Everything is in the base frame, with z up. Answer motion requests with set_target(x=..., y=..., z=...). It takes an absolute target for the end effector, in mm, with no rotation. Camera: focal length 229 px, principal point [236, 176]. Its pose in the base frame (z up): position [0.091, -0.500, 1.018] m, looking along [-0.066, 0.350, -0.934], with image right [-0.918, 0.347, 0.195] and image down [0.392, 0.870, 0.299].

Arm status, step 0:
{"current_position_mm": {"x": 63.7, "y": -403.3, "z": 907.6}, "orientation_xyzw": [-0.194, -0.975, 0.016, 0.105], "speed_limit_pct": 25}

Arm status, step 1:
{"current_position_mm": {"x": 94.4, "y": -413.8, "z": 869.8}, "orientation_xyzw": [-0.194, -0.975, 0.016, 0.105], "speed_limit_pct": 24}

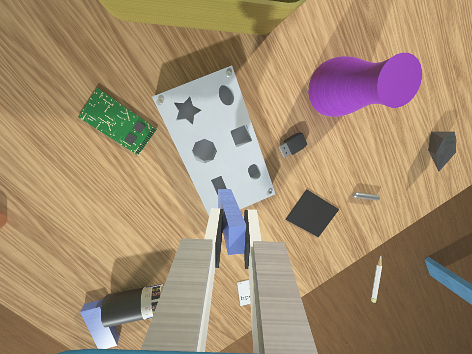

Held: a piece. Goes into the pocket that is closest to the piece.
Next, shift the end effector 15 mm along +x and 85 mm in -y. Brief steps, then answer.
Now at {"x": 94.4, "y": -413.8, "z": 869.8}
Move by {"x": 15.0, "y": -85.0, "z": 0.0}
x: 94.4 + 15.0 = 109.4
y: -413.8 - 85.0 = -498.8
z: 869.8 + 0.0 = 869.8
So: set_target(x=109.4, y=-498.8, z=869.8)
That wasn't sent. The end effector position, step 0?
{"x": 63.7, "y": -403.3, "z": 907.6}
